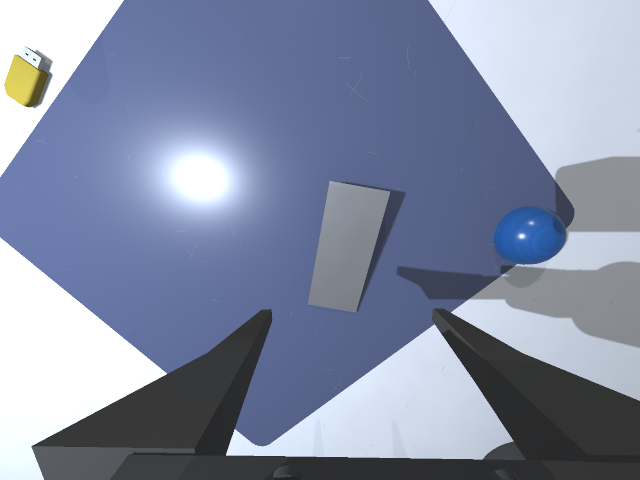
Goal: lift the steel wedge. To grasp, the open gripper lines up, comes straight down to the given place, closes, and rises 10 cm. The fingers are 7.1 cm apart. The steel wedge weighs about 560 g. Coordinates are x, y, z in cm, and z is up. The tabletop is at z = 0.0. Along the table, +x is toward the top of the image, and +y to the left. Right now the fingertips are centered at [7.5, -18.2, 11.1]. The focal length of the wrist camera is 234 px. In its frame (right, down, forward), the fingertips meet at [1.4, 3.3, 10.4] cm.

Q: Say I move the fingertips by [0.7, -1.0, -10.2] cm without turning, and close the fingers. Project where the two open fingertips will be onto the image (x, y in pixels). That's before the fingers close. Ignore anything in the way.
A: [310, 244] and [392, 243]

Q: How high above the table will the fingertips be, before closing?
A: 0.9 cm

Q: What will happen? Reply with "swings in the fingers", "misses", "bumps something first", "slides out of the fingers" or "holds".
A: holds

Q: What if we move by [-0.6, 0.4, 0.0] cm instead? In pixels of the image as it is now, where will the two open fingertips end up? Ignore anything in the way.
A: [264, 325] and [422, 325]

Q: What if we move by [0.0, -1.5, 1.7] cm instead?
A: [300, 340] and [493, 339]
